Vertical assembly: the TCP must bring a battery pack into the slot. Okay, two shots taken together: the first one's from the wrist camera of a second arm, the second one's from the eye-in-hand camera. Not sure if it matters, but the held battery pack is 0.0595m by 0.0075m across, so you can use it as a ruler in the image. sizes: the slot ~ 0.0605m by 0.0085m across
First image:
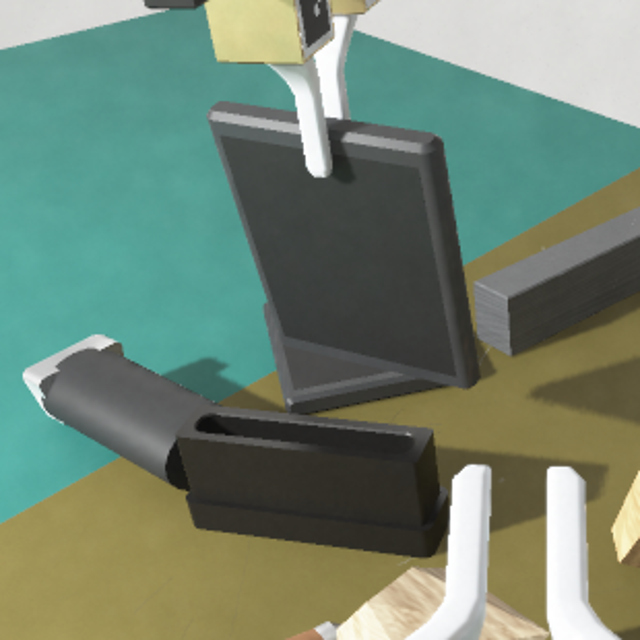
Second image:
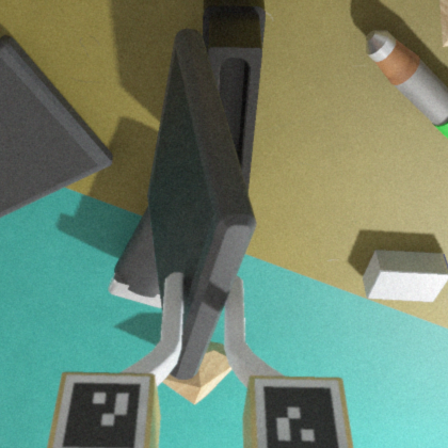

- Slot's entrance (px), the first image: [303, 432]
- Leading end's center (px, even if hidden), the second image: [171, 125]
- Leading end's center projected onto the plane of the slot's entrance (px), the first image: [384, 399]
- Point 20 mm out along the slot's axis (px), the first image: [289, 367]
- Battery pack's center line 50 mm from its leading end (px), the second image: [194, 251]
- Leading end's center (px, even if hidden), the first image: [378, 361]
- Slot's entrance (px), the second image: [229, 145]
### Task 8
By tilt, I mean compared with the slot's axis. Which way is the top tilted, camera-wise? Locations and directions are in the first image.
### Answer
Toward the camera.
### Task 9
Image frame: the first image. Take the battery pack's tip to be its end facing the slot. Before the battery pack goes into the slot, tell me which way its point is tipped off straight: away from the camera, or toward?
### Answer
Away
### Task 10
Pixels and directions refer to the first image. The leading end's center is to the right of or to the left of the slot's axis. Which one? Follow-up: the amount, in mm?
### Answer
Right, 22.6 mm
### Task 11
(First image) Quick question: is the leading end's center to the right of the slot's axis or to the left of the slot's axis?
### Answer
Right
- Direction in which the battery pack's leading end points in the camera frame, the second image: [-0.15, -0.79, 0.60]
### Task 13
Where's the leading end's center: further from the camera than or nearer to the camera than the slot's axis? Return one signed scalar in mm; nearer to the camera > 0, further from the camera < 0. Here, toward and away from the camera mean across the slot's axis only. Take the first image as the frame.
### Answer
-9.3
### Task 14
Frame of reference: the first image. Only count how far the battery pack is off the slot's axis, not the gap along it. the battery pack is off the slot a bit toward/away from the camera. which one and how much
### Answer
away, 9.3 mm
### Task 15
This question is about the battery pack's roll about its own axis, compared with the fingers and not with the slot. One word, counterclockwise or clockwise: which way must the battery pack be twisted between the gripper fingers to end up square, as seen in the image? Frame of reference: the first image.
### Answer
counterclockwise
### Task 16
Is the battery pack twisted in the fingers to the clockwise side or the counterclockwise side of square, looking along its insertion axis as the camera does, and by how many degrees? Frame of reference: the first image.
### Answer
the clockwise side, 11 degrees
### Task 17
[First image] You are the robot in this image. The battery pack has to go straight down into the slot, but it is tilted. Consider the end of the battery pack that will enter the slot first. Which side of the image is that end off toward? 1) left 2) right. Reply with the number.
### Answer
2
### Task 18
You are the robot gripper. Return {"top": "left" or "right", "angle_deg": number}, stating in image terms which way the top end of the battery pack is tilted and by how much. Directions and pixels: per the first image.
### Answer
{"top": "left", "angle_deg": 5}
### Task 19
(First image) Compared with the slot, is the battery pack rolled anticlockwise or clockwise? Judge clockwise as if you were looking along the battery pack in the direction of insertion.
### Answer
Clockwise
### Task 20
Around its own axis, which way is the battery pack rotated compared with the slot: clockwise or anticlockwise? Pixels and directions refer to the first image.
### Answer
Clockwise
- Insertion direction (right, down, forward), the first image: [0.05, 0.78, 0.62]
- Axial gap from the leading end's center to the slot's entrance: 12.2 mm
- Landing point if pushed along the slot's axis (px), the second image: [173, 101]
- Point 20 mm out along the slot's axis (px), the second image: [230, 185]
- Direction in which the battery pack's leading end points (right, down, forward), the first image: [0.10, 0.67, 0.74]
